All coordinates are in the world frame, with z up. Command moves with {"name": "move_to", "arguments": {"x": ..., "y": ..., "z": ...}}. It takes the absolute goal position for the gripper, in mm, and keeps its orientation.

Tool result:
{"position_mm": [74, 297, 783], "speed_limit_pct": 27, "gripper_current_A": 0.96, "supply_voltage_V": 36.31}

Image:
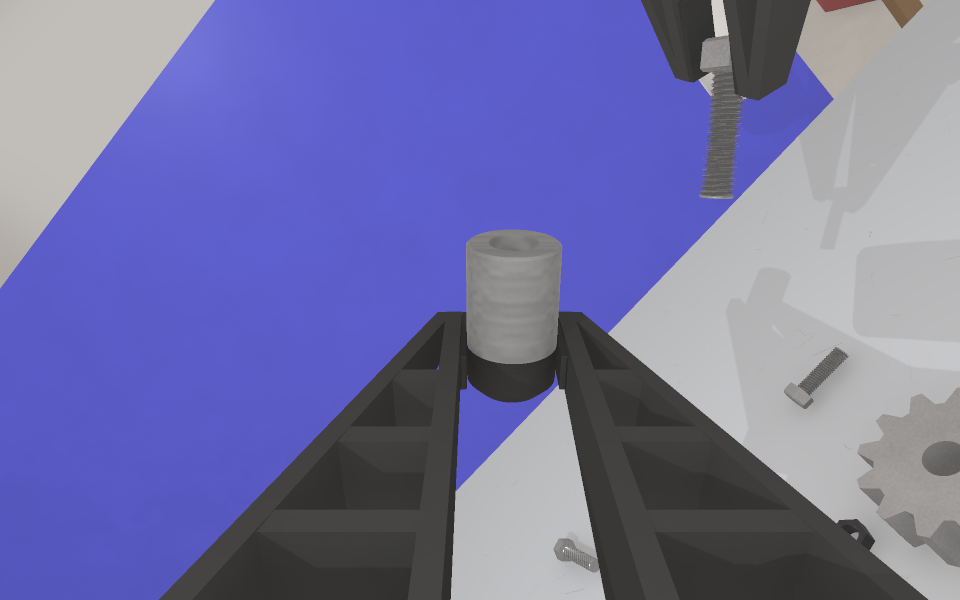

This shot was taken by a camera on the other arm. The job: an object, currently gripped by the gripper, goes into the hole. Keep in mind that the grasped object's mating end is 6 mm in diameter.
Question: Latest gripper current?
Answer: 0.96 A
